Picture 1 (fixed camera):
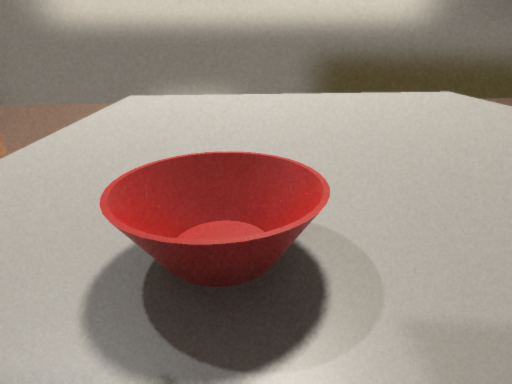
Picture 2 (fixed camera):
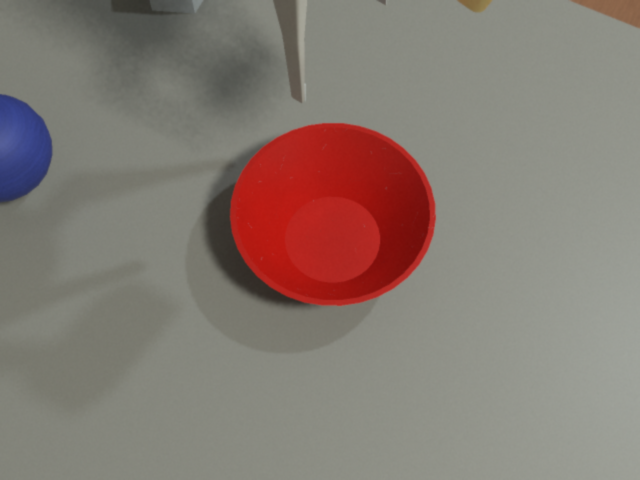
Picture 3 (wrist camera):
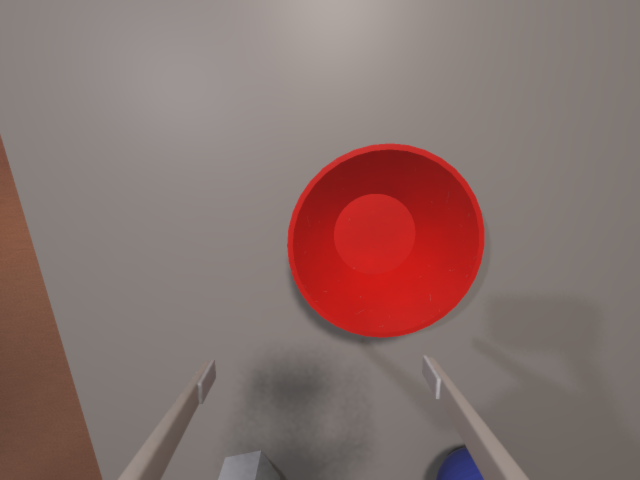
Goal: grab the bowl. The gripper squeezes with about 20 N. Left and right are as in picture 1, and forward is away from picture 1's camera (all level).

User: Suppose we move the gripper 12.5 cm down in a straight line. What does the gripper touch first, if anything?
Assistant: Nothing
